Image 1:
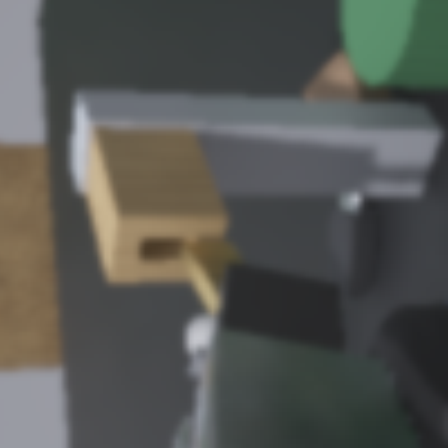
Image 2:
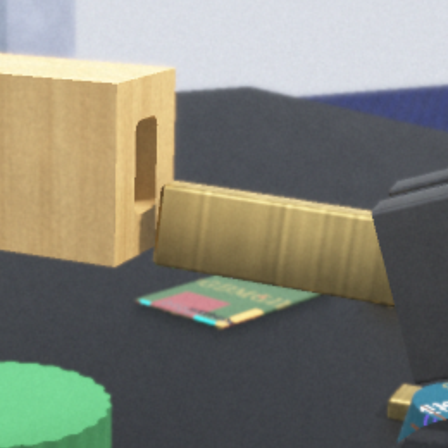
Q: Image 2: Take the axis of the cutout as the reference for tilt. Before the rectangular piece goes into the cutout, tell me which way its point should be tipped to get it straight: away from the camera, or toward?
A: Away
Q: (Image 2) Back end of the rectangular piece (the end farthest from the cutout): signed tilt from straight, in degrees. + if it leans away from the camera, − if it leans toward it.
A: 9.6°
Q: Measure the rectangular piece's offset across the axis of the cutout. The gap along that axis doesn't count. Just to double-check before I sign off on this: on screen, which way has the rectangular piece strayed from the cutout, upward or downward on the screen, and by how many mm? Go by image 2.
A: Downward, 7 mm
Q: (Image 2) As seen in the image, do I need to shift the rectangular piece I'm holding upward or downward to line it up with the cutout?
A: upward
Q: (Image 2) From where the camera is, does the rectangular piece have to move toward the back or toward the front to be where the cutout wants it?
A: front
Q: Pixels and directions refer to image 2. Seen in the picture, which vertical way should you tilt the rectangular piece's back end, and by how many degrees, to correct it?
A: Up, 1.9°
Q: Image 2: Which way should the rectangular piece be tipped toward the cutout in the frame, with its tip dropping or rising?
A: dropping
